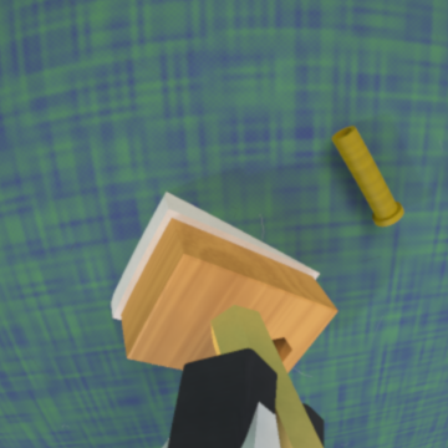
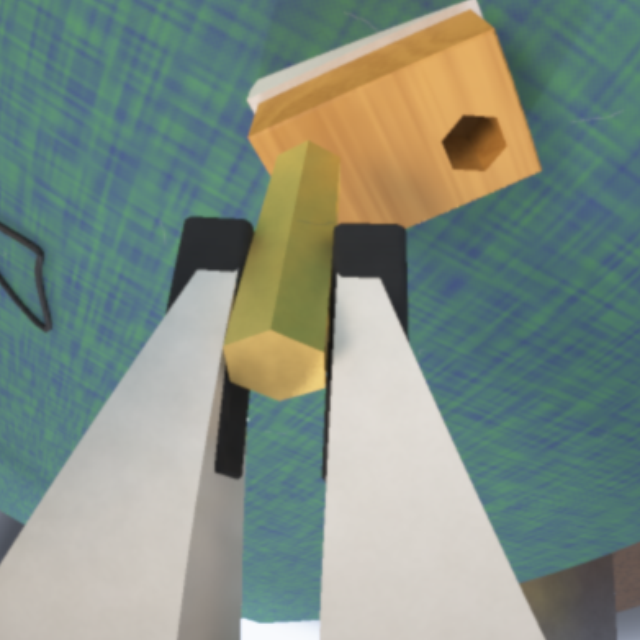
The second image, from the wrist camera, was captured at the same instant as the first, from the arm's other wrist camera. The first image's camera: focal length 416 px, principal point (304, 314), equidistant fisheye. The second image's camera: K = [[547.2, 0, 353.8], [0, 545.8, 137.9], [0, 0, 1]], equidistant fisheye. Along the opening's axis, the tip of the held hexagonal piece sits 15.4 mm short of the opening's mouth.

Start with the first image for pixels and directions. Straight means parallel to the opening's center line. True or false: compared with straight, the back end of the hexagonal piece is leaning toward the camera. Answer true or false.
true

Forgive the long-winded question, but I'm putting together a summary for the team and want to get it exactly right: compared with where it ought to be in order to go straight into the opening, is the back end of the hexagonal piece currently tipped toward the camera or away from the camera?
Toward

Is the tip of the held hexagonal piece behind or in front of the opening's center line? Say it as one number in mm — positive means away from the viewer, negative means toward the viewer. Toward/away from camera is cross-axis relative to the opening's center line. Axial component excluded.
-32

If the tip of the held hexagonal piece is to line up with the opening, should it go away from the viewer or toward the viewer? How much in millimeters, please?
away, 32 mm

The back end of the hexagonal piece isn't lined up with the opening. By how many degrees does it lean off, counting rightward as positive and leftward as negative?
-2.3°

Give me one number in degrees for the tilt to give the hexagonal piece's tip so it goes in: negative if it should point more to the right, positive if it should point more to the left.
+2.3°

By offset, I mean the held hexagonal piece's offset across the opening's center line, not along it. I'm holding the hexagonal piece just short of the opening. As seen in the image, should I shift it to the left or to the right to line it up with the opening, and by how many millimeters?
To the right, 5 mm

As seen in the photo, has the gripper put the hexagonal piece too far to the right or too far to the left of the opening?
It has put it too far to the left.
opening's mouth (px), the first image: (271, 354)
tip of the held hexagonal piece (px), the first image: (235, 327)
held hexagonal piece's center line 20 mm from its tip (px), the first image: (262, 396)
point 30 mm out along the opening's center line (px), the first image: (313, 434)
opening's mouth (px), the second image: (474, 143)
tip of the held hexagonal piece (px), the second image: (309, 172)
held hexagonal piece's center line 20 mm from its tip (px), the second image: (296, 244)
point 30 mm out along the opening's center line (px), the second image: (520, 227)
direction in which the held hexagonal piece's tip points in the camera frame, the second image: [0.02, -0.44, 0.90]
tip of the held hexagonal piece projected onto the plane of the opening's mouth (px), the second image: (311, 134)
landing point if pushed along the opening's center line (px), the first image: (217, 285)

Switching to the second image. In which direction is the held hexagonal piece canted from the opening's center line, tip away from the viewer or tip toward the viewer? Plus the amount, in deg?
toward, 0.4°
